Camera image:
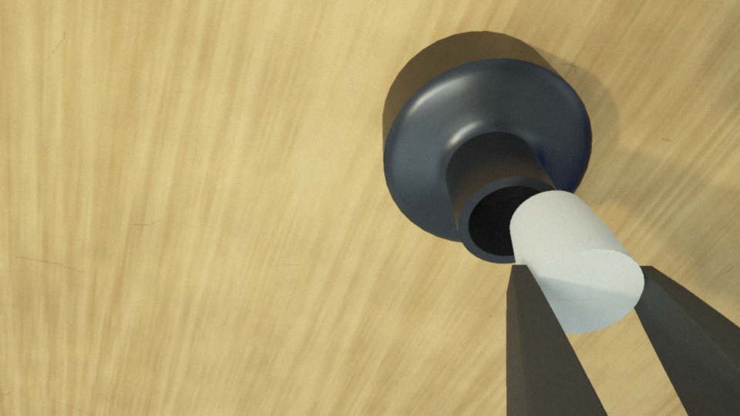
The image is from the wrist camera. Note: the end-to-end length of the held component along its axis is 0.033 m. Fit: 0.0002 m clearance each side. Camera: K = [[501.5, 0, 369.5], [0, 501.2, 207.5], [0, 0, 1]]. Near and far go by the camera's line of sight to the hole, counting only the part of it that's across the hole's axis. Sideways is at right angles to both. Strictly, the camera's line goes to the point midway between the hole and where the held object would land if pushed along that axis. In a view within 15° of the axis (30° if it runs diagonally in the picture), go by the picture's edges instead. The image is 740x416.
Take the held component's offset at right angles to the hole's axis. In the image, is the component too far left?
No
